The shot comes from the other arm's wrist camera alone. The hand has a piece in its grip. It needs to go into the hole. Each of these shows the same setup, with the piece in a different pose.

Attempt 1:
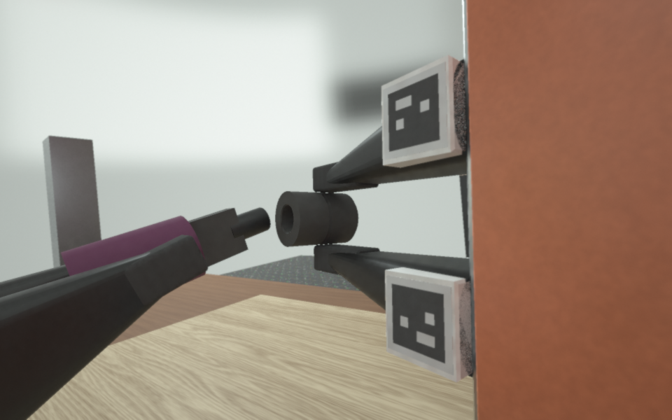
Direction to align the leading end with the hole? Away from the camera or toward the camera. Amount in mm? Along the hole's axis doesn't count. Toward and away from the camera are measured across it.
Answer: Toward, 4.2 mm

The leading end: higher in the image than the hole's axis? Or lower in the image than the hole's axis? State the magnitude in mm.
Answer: Higher, 0.2 mm

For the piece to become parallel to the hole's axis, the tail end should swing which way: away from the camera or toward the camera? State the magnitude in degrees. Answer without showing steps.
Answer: Away, 6°

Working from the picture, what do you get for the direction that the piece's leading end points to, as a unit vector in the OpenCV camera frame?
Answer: [0.72, -0.31, 0.63]

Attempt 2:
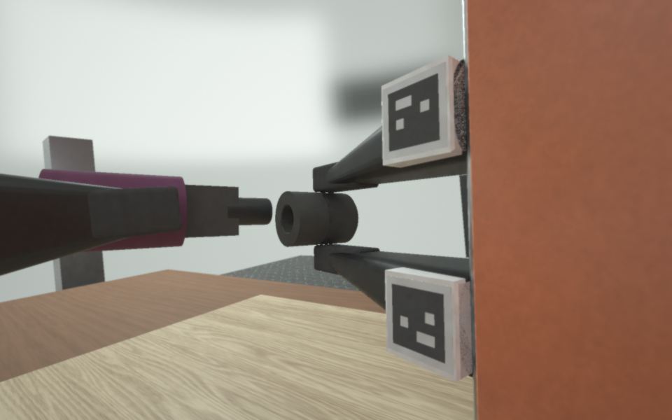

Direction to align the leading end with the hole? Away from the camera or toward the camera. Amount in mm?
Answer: Away, 4.5 mm

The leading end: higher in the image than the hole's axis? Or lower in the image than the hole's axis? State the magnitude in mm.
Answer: Higher, 2.4 mm

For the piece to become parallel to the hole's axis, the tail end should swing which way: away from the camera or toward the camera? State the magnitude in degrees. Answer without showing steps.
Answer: 0°

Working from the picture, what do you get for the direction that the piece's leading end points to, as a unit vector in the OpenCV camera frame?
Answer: [0.82, 0.00, 0.57]

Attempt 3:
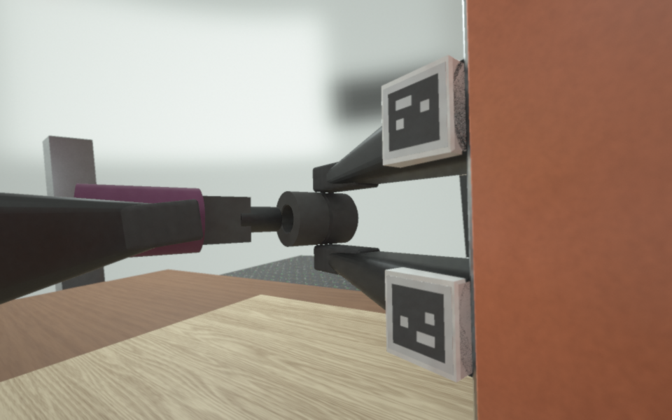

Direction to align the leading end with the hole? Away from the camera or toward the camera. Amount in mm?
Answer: 0.0 mm

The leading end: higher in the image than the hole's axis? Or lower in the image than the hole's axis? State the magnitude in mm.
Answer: 0.0 mm

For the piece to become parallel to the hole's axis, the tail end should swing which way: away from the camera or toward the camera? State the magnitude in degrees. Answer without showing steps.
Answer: 0°

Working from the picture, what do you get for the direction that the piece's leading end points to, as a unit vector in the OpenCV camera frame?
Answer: [0.82, 0.00, 0.57]

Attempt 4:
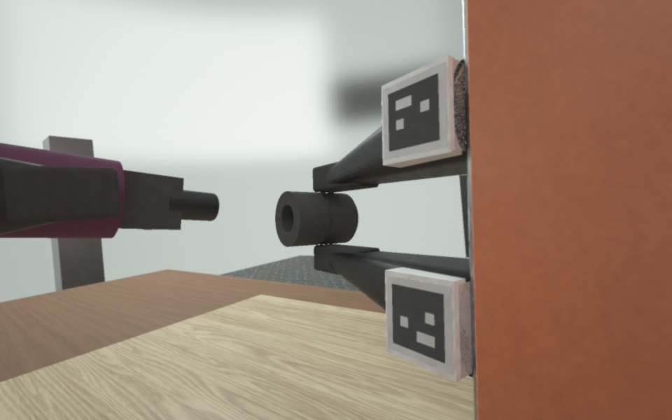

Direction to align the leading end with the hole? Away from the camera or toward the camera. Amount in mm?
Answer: Toward, 0.2 mm

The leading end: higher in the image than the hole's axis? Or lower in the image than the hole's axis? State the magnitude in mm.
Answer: Higher, 3.7 mm

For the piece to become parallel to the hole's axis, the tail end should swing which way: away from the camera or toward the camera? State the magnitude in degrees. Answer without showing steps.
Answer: Away, 12°

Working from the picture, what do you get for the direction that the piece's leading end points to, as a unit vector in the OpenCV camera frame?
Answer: [0.68, 0.07, 0.73]

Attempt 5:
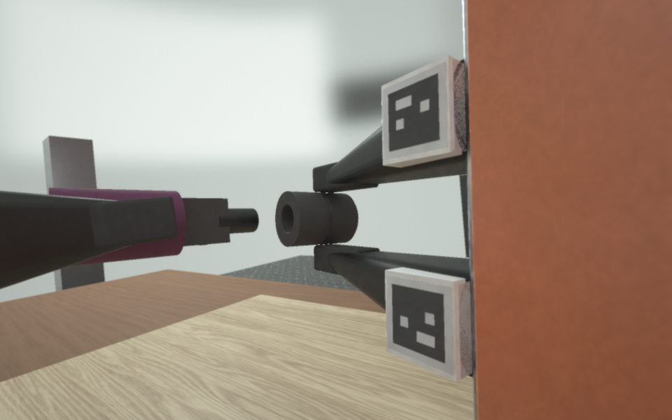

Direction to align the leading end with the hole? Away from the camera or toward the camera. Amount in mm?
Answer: Toward, 7.1 mm

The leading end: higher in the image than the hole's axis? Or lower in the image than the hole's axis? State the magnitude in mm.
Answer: Lower, 0.2 mm

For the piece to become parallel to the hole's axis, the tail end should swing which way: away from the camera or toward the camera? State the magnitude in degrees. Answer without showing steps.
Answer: Away, 8°

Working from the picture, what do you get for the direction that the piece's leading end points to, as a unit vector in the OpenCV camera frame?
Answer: [0.74, -0.01, 0.68]

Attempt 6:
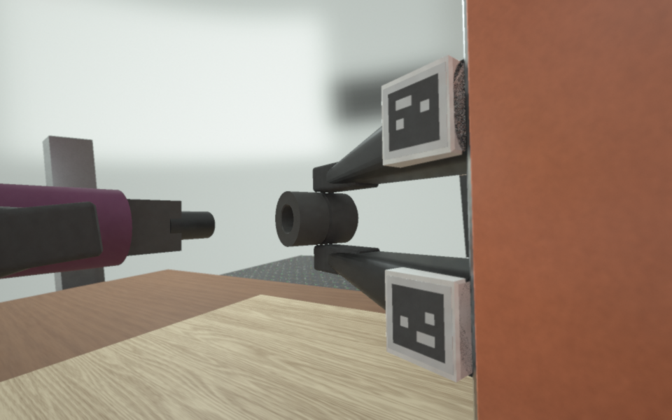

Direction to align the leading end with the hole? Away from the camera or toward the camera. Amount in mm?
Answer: Toward, 4.9 mm

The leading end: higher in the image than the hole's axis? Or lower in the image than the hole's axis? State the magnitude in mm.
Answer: Lower, 1.3 mm

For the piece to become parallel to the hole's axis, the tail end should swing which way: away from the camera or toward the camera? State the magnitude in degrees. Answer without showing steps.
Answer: Away, 19°

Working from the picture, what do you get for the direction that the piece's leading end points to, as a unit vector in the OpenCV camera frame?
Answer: [0.59, 0.01, 0.81]

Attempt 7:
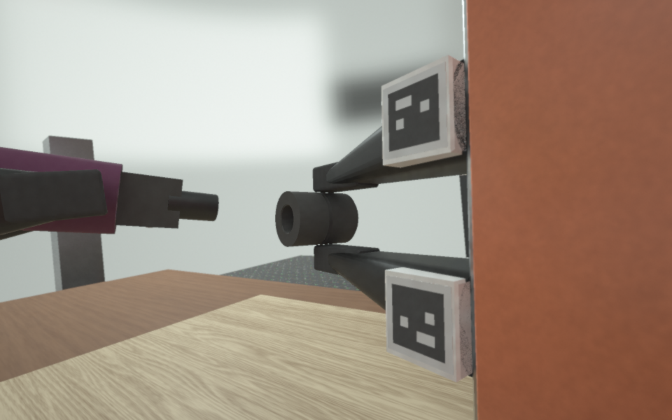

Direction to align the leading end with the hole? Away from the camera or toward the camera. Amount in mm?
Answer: Toward, 2.8 mm

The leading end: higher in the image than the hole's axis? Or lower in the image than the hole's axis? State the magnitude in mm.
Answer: Higher, 3.5 mm

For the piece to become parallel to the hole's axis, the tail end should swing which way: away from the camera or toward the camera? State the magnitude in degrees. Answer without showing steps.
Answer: Toward, 2°

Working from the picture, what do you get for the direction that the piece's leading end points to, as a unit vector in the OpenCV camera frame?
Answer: [0.84, 0.09, 0.54]

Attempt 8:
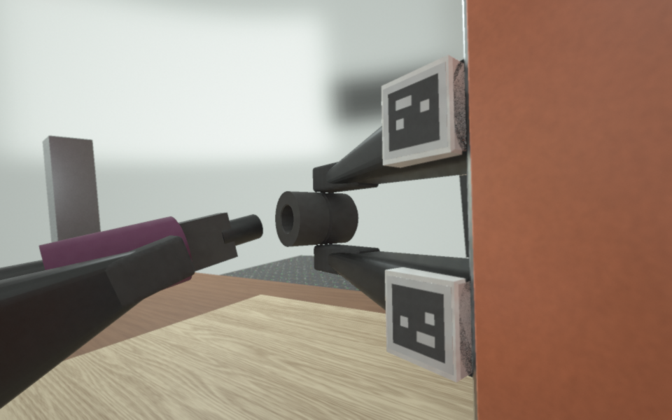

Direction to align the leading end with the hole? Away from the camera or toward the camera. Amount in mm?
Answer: Toward, 2.9 mm

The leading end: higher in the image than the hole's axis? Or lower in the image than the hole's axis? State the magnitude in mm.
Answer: Lower, 2.1 mm

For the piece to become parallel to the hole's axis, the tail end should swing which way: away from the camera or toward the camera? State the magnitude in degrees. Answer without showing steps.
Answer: Away, 8°

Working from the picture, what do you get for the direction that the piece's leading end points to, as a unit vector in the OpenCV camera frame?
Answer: [0.71, -0.22, 0.66]
